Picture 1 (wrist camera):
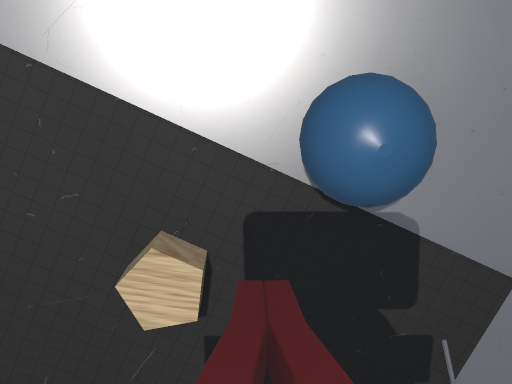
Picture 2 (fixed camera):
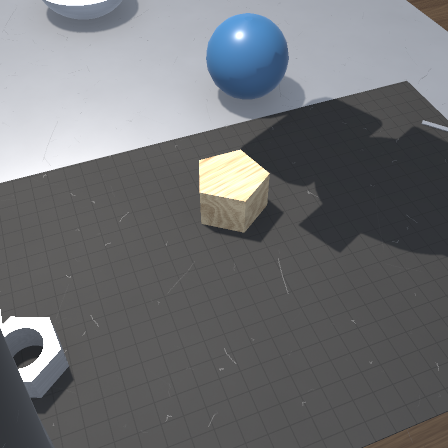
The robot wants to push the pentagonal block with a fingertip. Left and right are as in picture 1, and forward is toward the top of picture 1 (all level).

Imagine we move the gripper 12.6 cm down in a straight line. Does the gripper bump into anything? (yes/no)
no
